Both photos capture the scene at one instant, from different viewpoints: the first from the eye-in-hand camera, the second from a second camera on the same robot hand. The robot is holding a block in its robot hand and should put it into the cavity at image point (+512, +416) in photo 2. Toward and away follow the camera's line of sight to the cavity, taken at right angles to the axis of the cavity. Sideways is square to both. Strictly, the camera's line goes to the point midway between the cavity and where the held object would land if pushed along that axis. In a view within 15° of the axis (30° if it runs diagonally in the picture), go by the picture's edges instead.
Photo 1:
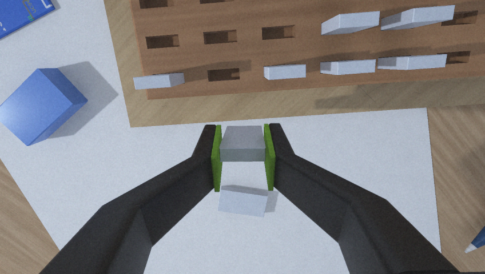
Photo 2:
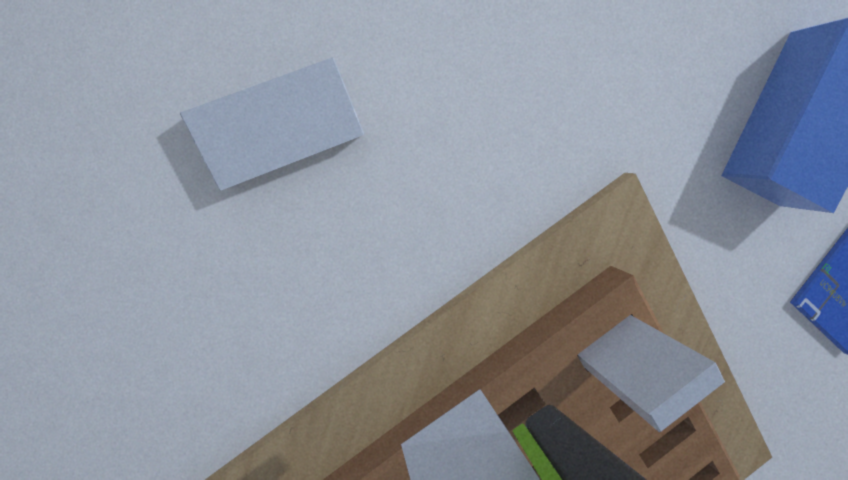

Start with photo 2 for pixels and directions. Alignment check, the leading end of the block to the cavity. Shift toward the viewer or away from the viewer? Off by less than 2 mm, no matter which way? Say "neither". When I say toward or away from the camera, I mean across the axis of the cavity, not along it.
away
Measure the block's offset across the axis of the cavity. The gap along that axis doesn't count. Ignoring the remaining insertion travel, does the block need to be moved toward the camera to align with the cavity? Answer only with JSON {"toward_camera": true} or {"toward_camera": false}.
{"toward_camera": false}
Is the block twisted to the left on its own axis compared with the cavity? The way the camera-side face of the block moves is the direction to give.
no
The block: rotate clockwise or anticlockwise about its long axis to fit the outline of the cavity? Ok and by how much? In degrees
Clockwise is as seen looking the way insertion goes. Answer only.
3° anticlockwise
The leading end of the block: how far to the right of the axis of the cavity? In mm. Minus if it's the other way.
-12.4
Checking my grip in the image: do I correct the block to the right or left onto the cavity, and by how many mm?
Right, 12.4 mm
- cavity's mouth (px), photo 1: (223, 74)
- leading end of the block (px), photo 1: (244, 130)
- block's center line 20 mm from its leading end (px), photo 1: (243, 143)
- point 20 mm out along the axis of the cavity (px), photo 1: (220, 76)
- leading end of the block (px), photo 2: (448, 426)
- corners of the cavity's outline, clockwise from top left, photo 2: (477, 430), (534, 387), (545, 403), (490, 446)
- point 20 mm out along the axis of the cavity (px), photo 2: (552, 477)
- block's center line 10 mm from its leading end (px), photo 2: (466, 465)
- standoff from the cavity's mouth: 22.1 mm
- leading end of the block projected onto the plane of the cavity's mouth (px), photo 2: (422, 365)
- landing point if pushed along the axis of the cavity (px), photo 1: (244, 120)
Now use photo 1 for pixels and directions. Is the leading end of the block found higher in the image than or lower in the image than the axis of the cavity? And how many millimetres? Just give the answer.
25.6 mm lower
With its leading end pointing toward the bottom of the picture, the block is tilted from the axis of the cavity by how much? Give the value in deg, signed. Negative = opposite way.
0
